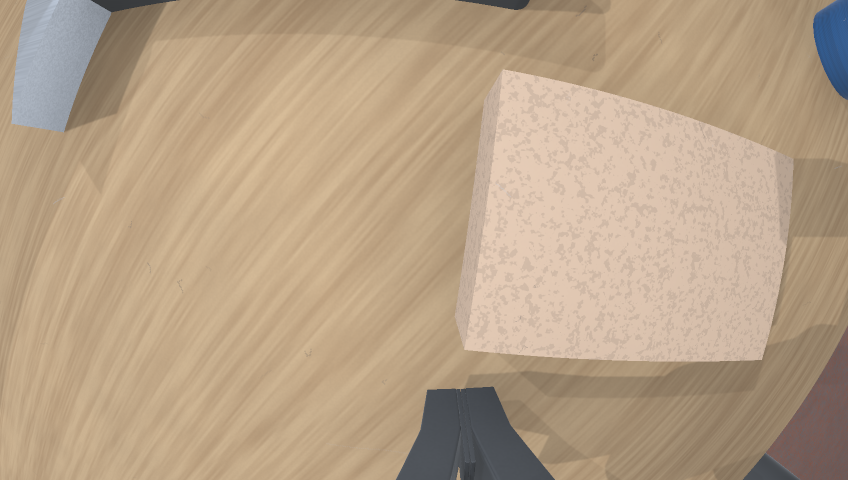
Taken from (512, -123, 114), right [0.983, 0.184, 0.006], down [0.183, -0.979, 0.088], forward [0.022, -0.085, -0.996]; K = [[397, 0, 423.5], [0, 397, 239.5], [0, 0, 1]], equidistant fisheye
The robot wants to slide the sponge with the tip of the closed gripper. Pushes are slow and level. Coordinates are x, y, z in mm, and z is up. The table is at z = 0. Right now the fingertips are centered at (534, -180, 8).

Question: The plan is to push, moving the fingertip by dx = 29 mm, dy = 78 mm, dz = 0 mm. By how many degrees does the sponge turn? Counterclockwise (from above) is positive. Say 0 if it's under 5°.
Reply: -37

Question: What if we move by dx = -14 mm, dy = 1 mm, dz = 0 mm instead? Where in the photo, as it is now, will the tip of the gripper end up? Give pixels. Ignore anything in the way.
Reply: (414, 398)

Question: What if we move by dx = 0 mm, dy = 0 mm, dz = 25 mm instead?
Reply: (468, 457)
